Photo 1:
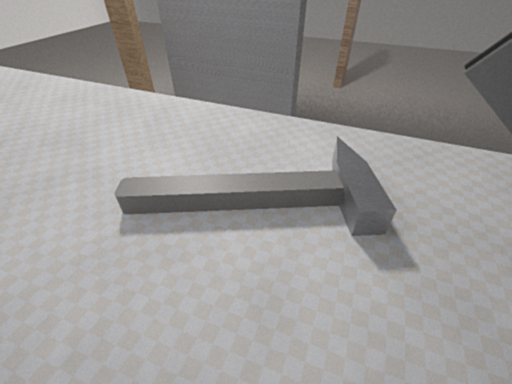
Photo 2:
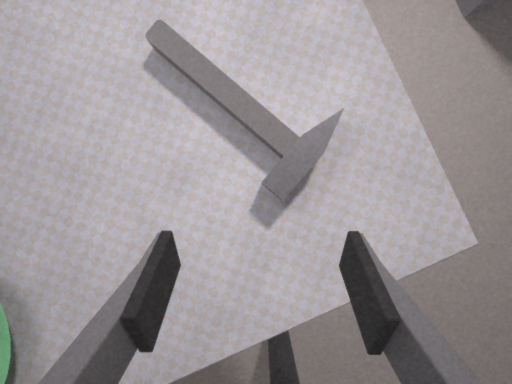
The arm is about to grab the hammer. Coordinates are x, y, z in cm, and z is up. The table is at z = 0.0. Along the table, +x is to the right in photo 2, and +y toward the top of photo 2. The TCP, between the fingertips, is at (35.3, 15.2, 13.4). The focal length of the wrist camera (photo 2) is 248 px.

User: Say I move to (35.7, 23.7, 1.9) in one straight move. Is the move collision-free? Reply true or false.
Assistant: false

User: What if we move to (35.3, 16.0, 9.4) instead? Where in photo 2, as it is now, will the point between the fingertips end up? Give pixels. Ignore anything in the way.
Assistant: (260, 223)

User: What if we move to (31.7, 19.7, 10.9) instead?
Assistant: (200, 167)

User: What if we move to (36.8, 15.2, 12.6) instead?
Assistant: (287, 245)

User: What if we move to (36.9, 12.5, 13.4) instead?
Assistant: (292, 304)

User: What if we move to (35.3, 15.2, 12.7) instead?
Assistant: (259, 246)

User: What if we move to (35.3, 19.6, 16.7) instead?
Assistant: (259, 149)

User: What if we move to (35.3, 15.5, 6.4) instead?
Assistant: (259, 226)

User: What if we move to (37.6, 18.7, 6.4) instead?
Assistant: (289, 186)
